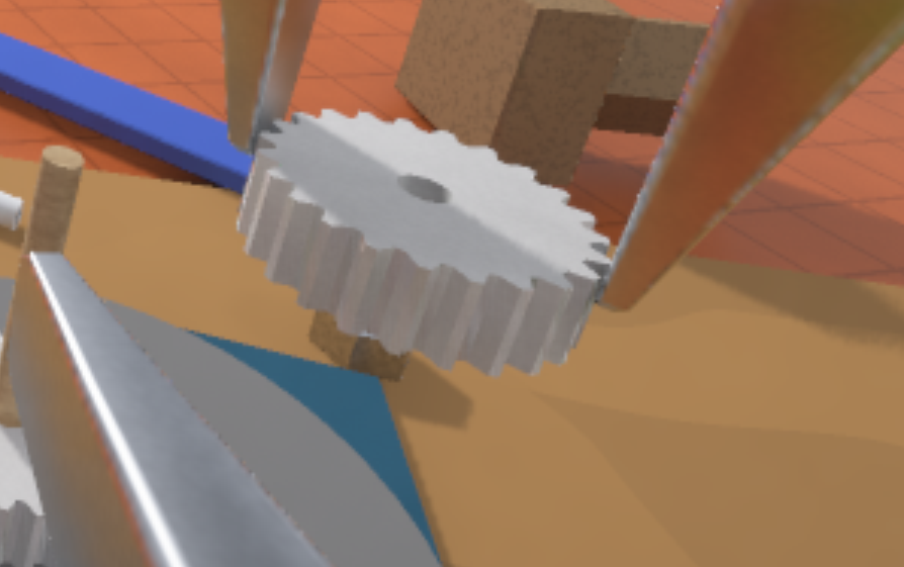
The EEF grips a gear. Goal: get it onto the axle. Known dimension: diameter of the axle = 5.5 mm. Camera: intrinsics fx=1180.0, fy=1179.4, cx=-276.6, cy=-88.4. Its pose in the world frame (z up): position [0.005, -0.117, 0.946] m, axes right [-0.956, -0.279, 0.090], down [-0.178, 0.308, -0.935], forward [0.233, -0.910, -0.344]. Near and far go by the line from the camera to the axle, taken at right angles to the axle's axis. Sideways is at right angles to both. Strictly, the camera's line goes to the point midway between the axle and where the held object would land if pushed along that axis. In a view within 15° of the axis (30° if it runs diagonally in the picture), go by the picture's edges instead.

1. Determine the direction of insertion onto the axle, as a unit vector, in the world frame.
[0.00, 0.00, -1.00]
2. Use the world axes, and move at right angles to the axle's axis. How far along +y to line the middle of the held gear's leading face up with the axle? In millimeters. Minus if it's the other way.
-9.3
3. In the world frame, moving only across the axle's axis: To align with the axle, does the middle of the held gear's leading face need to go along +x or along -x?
+x
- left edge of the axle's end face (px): x=43, y=150
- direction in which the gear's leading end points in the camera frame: [-0.09, 0.93, 0.34]
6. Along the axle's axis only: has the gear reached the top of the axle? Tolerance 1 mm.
yes
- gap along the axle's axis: 0.1 mm
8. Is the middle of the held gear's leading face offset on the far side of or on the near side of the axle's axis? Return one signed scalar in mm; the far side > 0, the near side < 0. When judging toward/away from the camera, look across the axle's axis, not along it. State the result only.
-0.4
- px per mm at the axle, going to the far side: 3.7
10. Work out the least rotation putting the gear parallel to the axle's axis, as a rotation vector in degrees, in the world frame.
[0, 0, 0]
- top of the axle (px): x=63, y=156
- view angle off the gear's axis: 61.1 degrees
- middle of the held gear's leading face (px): x=397, y=268
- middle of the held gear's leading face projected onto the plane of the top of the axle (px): x=397, y=269
